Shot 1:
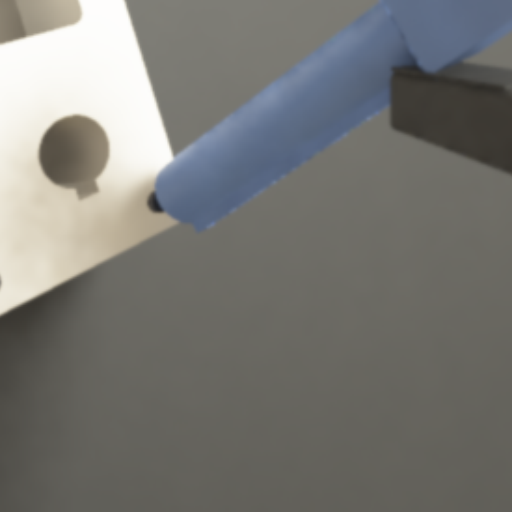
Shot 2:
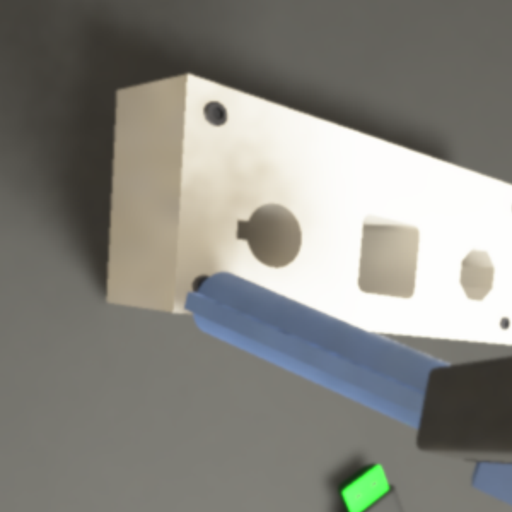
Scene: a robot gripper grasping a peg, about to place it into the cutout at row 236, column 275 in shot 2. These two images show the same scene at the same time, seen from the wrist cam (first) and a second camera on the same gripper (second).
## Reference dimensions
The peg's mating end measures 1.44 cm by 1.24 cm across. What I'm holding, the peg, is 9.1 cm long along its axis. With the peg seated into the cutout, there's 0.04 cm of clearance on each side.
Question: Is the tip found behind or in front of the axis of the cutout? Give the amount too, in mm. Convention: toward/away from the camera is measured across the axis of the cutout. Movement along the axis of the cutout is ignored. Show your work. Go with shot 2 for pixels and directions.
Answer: Shot 2: tip at [219, 302], cutout at [275, 236]
Shot 1: tip at [183, 191], cutout at [75, 151]
Let g be the gap along the axis, d the offset away from shot 2's camera, and s the offset downward in shot 2
s ≈ 13.8 mm
In shot 2 it looks -10.8 mm out along the axis: 0.54 g + 0.84 d - 0.06 s = -10.8
In shot 1 it looks 11.2 mm across the axis (down is positive): -0.97 d - 0.26 s = 11.2
Solving: g = 5.2 mm, d = -15.2 mm
=> in front, 15.2 mm

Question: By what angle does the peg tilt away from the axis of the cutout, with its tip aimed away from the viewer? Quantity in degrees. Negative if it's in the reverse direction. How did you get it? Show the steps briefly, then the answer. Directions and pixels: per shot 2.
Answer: Tip at [219, 302]
30 mm back along its center line: [345, 357]
If it were straight, that would be at [313, 314]
The difference has a component of 40.4 px away from the viewer
At about 4.79 px/mm, that's 40.4 / 4.79 = 8.4 mm
Its back end leans asin(8.4 / 30) = 16° that way, so its tip points toward the viewer
=> -16

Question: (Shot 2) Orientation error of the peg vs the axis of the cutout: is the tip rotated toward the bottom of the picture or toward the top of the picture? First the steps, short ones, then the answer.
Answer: Tip at [219, 302]
30 mm back along its center line: [345, 357]
If it were straight, that would be at [313, 314]
The difference has a component of 44.5 px toward the bottom of the picture
At about 5.79 px/mm, that's 44.5 / 5.79 = 7.7 mm
Its back end leans asin(7.7 / 30) = 15° that way, so its tip points toward the top of the picture
=> up
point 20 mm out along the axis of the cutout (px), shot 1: [127, 141]
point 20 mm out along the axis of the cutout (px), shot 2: [334, 237]
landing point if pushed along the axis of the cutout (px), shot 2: [204, 300]
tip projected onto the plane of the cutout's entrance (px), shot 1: [169, 192]
